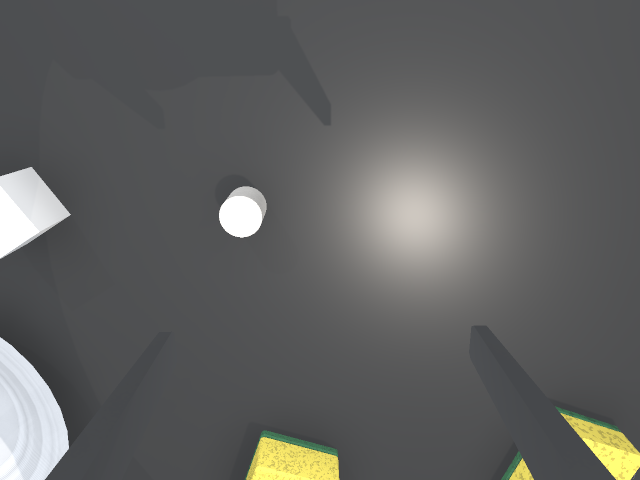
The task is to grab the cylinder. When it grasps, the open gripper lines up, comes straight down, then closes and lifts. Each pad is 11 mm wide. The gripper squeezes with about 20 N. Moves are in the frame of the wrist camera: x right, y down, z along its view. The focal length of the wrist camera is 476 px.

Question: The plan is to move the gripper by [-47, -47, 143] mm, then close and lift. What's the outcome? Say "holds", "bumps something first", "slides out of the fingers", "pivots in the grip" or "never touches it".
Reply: holds
